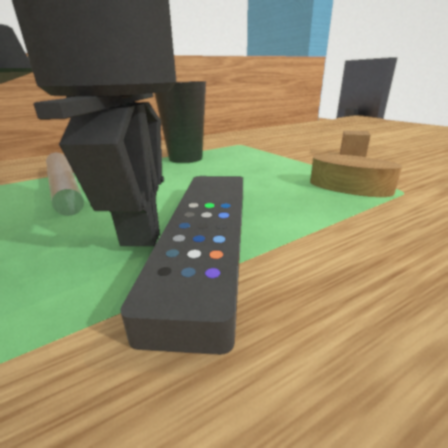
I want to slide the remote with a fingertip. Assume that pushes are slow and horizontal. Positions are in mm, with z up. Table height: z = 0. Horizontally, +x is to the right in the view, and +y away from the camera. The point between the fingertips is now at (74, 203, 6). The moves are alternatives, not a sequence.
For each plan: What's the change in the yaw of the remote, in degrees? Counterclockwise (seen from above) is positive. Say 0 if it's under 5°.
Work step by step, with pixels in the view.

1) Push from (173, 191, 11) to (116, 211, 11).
Center of mass: (206, 230)
Path: (288, 239) to (202, 226)
Looking along the push, its line passes 1 mm right of the center of mass.
That leaves almost no lever to turn it.
Answer: 0

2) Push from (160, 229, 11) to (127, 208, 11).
Center of mass: (206, 230)
Path: (261, 214) to (218, 229)
Looking along the push, its line passes 5 mm left of the center of mass.
The fingertip meets that side 38° from head-on, so it slides along it, and the force ends up near the center of mass.
Answer: 0

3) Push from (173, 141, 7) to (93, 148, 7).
Center of mass: (206, 230)
Path: (309, 300) to (147, 293)
Looking along the push, its line passes 63 mm left of the center of mass.
Pushing on the left turns it clockwise.
Answer: -29

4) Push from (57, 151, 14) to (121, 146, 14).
Center of mass: (206, 230)
Path: (77, 280) to (202, 284)
Looking along the push, its line passes 63 mm right of the center of mass.
Pushing on the right turns it counterclockwise.
Answer: 22

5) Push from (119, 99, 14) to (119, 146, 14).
Center of mass: (206, 230)
Path: (188, 376) to (199, 285)
Looking along the push, its line passes 1 mm right of the center of mass.
That leaves almost no lever to turn it.
Answer: 0
